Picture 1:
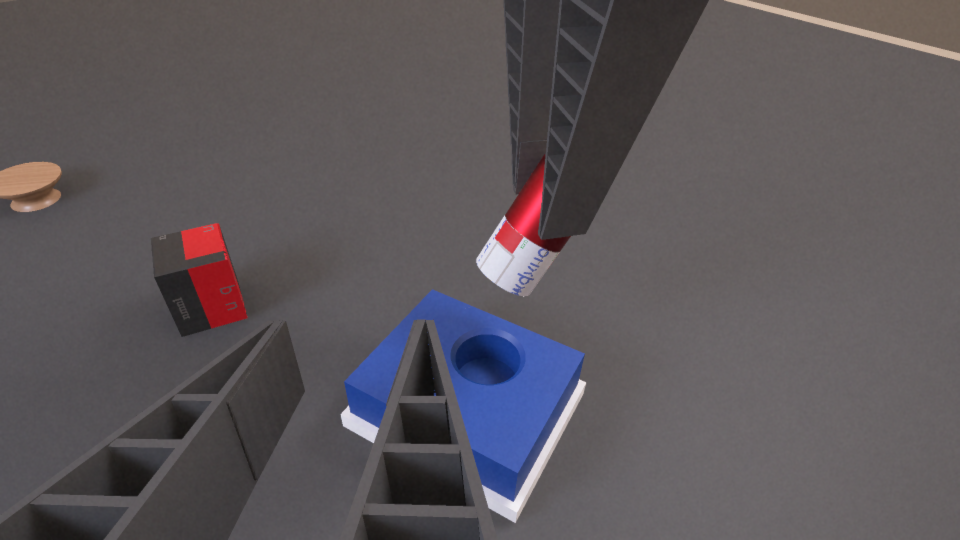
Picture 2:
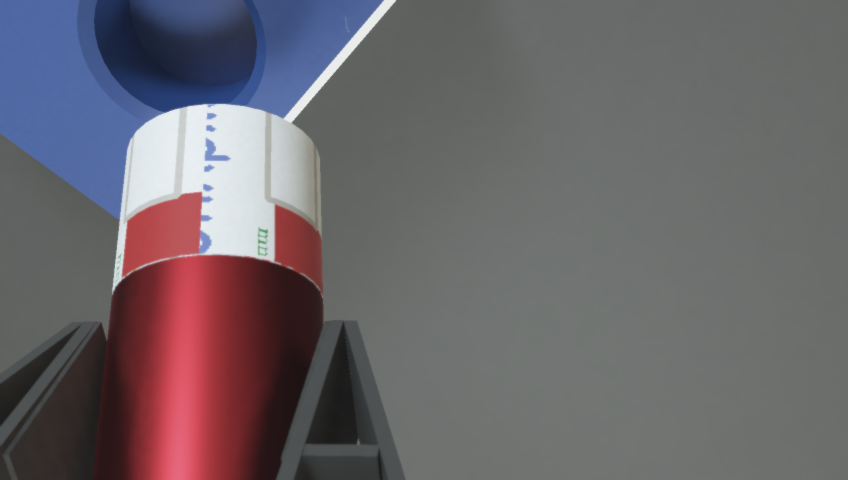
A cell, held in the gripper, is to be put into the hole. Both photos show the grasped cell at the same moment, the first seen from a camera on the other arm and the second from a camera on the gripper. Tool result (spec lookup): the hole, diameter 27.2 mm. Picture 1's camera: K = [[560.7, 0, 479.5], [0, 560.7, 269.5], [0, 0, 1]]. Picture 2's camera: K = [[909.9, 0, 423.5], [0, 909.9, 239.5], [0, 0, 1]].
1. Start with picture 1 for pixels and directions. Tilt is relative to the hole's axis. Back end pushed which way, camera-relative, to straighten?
Toward the camera.
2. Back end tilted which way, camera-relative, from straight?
Away from the camera.
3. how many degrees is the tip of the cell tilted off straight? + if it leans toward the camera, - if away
+19°
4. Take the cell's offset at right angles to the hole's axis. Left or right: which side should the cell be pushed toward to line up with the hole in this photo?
left
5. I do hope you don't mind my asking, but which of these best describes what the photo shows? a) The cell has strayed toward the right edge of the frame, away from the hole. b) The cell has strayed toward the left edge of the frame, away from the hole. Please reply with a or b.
a
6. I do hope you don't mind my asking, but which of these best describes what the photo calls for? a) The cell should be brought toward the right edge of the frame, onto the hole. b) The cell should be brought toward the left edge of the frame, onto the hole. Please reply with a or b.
b
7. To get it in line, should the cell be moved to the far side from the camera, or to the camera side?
To the camera side, 18 mm.
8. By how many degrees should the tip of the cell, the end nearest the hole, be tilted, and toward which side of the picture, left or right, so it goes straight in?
28° to the right
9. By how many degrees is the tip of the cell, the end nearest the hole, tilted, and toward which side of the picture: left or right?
28° to the left
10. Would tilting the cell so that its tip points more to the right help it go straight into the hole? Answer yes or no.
yes
